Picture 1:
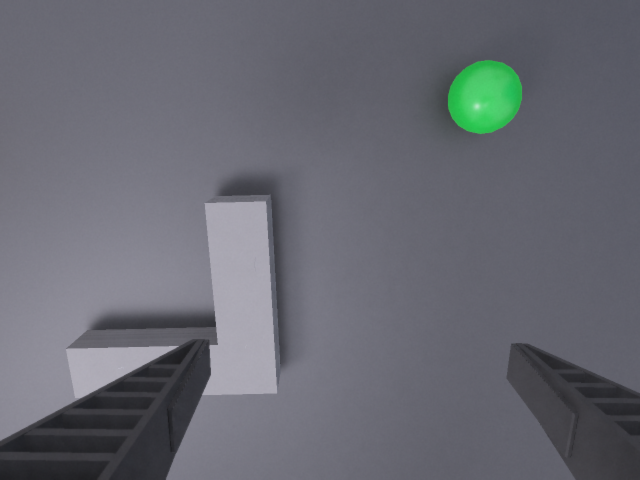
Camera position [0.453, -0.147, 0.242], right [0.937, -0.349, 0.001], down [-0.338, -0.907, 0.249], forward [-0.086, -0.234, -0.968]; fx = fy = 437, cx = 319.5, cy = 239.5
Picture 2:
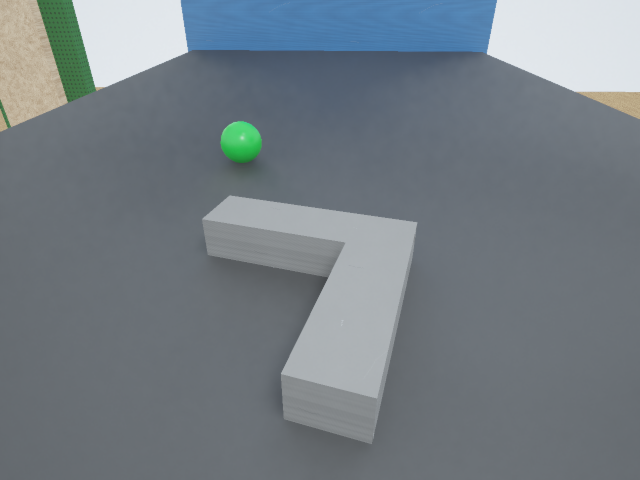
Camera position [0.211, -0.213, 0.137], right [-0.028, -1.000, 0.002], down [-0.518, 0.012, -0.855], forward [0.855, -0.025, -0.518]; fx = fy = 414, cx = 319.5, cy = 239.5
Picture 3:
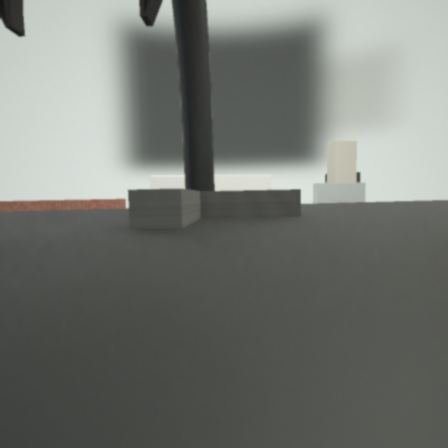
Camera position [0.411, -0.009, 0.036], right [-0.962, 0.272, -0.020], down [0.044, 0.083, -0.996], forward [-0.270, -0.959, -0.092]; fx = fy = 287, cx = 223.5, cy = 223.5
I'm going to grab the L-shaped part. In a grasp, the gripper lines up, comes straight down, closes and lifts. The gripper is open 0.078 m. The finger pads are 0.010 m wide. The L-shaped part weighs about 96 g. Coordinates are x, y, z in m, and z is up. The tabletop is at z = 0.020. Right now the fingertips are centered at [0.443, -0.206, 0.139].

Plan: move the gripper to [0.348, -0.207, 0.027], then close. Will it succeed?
No
